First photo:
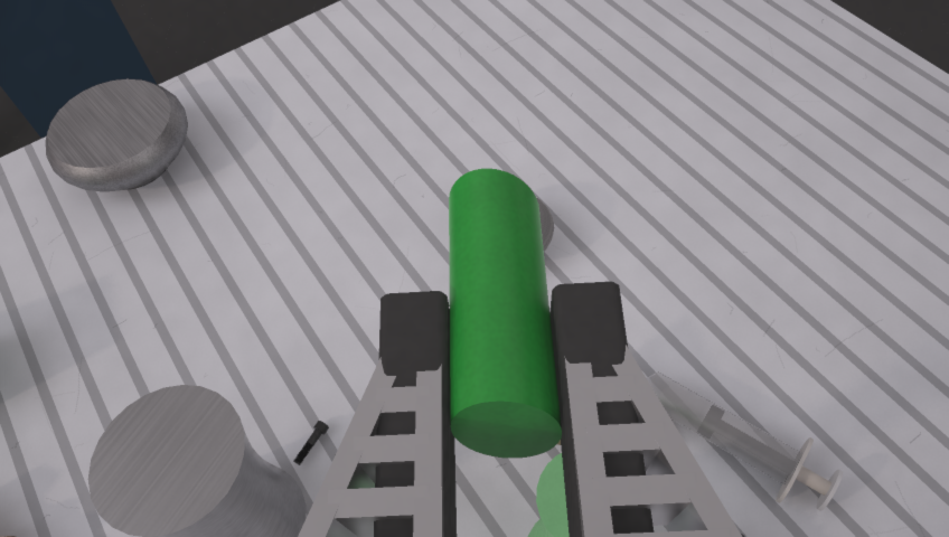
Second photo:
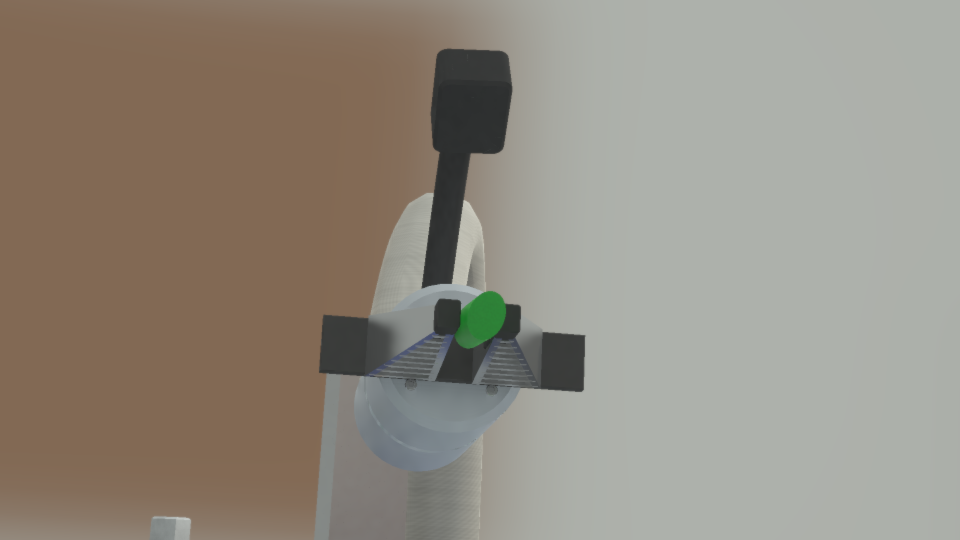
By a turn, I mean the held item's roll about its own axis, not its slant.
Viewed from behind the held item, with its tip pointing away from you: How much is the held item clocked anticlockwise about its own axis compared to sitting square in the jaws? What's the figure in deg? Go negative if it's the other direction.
17
